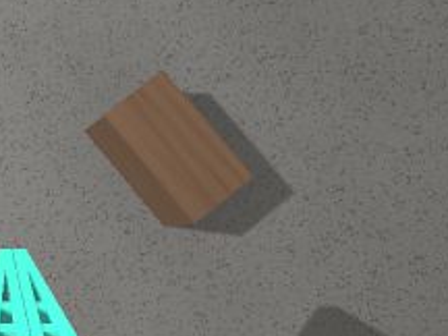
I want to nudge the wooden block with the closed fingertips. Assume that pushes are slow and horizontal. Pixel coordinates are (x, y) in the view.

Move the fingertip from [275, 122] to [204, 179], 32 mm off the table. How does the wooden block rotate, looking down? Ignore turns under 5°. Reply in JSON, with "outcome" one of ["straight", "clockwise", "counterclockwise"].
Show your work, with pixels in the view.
In the view, it goes mostly left.
The center of mass is at [162, 151]. Projected to the push's height, it's at [172, 147].
The push's line passes below the center of mass.
Pushing left, below the center of mass, turns it clockwise.
Answer: {"outcome": "clockwise"}
